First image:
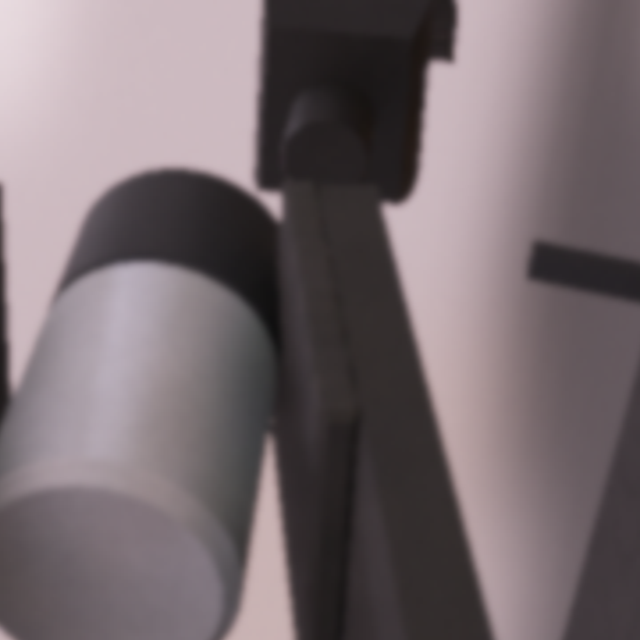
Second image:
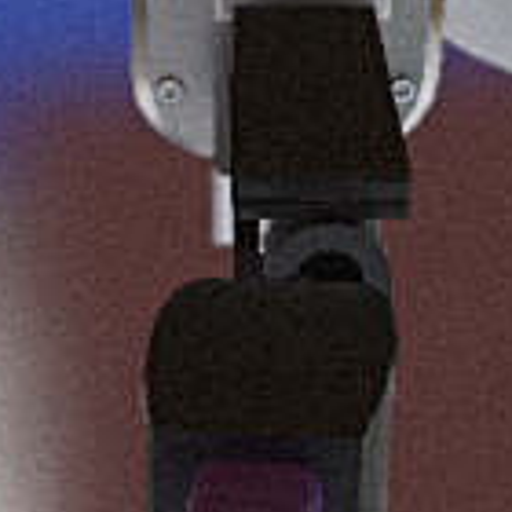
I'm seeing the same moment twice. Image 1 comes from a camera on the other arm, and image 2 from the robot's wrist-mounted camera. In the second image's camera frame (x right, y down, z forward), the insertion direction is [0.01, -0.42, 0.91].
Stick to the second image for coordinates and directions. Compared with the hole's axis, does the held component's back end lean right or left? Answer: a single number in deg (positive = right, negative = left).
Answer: -6
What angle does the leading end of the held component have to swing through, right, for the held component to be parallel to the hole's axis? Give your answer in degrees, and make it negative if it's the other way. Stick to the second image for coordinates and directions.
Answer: -6
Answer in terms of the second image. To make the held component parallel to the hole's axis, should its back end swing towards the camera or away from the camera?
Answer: Away
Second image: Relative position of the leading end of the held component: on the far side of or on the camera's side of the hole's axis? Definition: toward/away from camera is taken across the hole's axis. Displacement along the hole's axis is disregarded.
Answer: Camera's side
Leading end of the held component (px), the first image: [324, 159]
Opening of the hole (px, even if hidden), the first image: [184, 262]
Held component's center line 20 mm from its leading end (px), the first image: [341, 79]
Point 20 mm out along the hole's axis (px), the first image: [220, 128]
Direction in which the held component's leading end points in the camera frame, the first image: [-0.19, 0.32, -0.93]
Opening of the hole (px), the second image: [328, 283]
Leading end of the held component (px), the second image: [290, 307]
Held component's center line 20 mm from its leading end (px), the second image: [277, 384]
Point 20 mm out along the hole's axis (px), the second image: [341, 350]
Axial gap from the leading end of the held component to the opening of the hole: 27.2 mm
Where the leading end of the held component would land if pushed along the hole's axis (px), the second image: [280, 220]
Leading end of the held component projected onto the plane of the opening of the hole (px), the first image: [297, 346]
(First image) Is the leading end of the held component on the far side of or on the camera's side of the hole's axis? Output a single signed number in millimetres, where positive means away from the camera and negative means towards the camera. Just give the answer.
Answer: 4.9
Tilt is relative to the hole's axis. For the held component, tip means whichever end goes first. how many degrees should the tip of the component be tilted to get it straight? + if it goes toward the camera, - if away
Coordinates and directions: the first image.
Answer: -6°
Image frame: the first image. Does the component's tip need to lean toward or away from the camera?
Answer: It needs to lean away from the camera.
